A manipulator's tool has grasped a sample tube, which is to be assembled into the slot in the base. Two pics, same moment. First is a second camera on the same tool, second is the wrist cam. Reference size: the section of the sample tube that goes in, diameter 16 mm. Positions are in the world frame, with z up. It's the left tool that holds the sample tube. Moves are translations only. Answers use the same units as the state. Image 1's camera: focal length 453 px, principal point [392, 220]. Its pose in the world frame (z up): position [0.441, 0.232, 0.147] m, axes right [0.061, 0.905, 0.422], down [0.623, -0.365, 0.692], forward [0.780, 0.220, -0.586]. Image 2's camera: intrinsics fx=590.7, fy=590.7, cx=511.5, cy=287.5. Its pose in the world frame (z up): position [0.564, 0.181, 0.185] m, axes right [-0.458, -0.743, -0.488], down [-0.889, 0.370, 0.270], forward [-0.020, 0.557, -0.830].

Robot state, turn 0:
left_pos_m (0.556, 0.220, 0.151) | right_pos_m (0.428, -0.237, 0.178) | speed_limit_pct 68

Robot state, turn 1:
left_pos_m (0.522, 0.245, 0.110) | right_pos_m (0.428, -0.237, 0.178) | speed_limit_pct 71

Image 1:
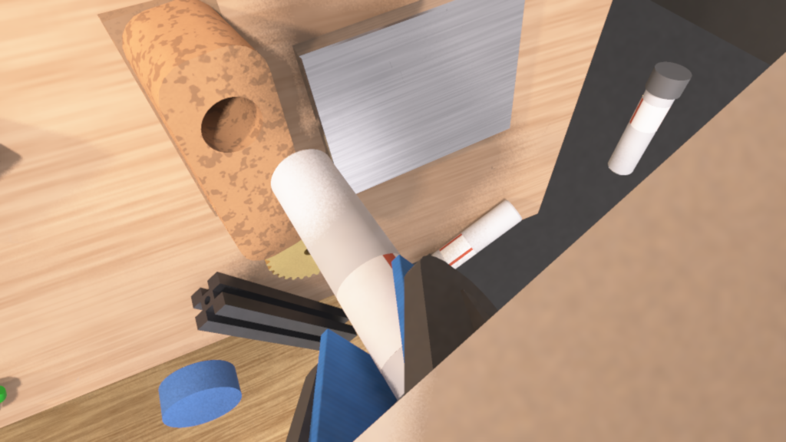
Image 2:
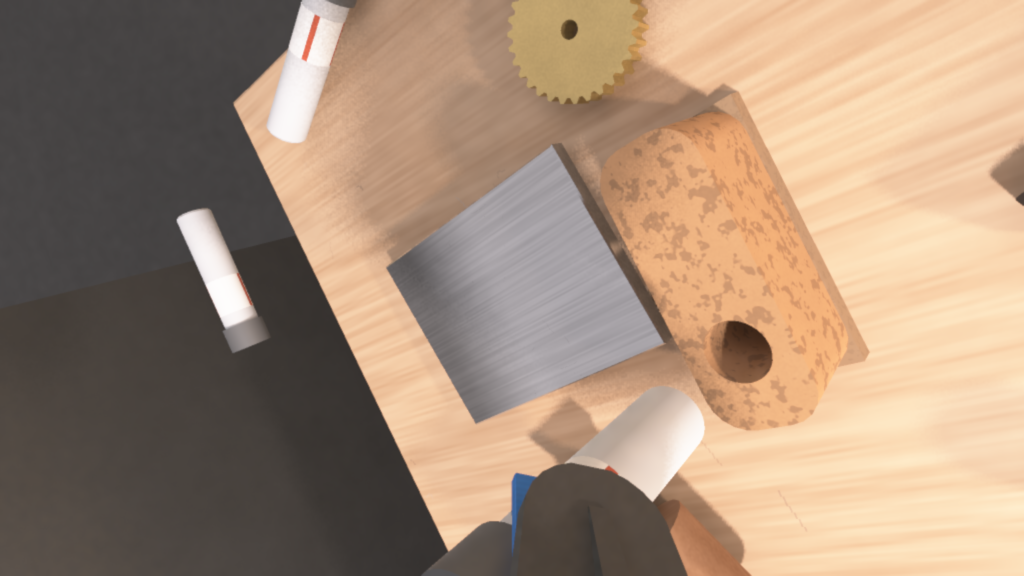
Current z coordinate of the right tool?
0.178

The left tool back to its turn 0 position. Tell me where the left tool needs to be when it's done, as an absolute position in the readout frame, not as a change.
(0.556, 0.220, 0.151)
